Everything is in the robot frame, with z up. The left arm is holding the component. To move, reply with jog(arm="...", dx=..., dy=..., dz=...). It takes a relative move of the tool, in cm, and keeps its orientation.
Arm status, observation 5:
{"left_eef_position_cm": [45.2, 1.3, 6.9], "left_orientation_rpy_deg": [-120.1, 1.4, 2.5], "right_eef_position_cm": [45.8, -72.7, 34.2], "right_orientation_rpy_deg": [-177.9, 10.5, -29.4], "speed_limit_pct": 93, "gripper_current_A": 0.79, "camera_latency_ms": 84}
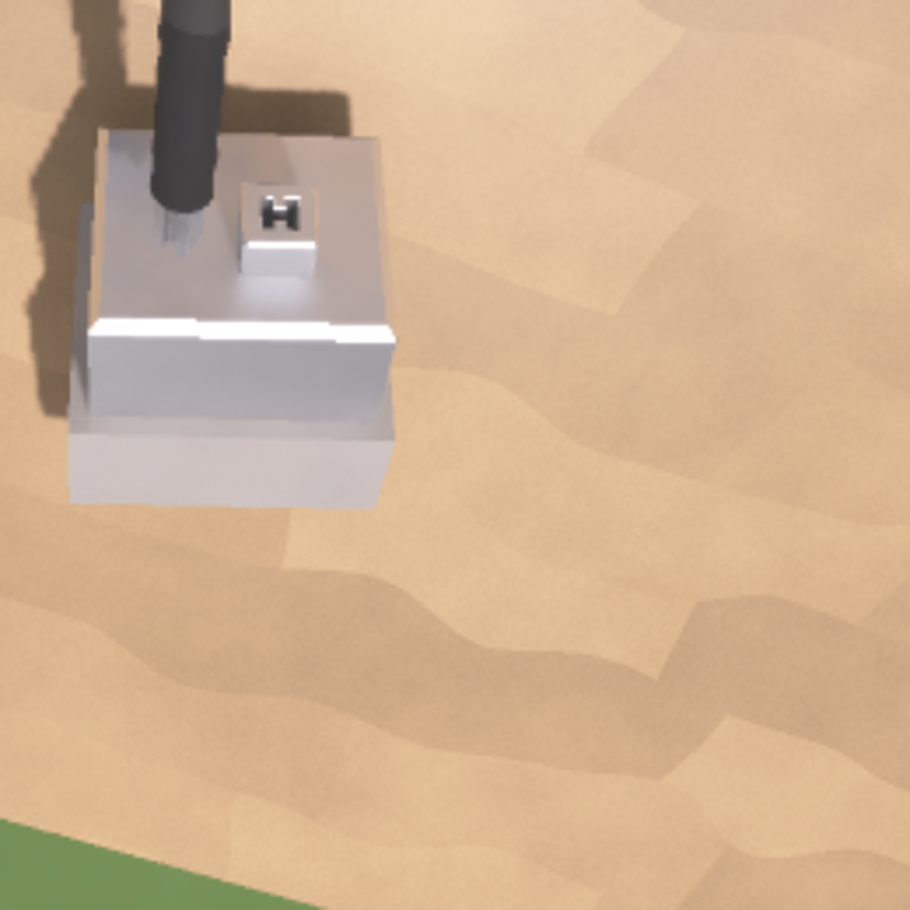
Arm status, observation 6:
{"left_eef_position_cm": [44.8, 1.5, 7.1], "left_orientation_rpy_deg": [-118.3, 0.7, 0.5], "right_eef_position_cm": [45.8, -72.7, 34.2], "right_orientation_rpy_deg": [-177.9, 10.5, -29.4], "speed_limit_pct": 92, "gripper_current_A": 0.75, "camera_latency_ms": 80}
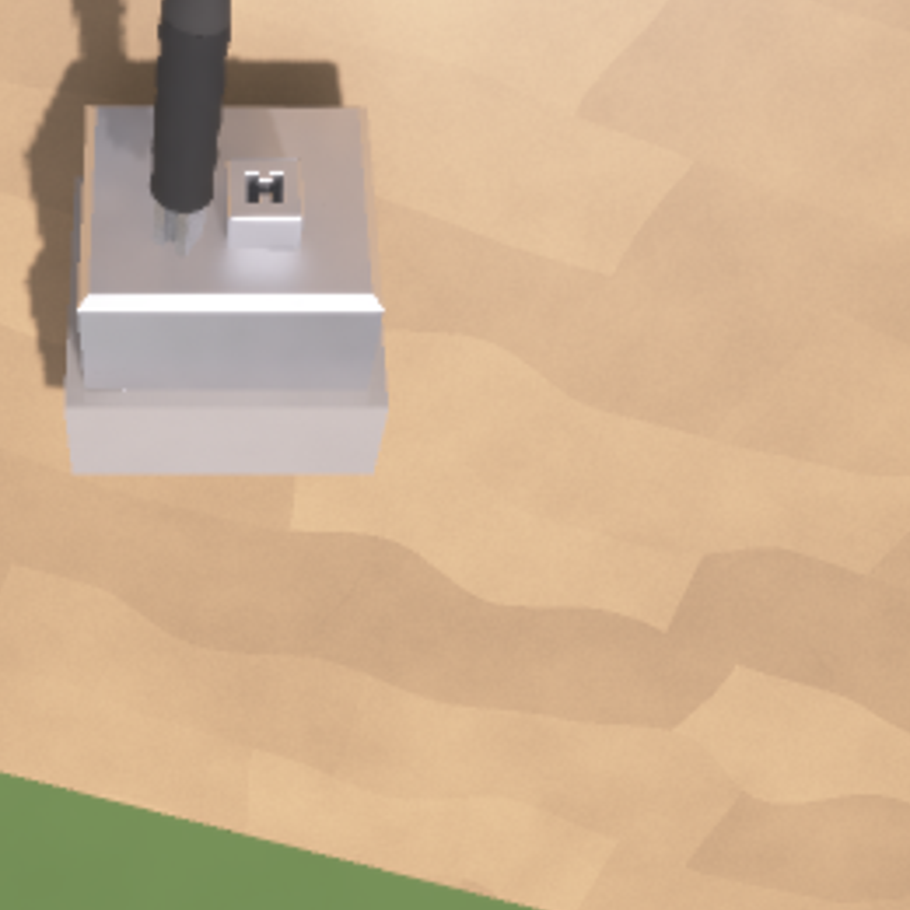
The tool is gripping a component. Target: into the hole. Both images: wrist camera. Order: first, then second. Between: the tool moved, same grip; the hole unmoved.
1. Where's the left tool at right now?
[44.8, 1.5, 7.1]
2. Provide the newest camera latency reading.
80 ms
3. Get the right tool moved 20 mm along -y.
jog(arm="right", dx=0.0, dy=-2.0, dz=0.0)
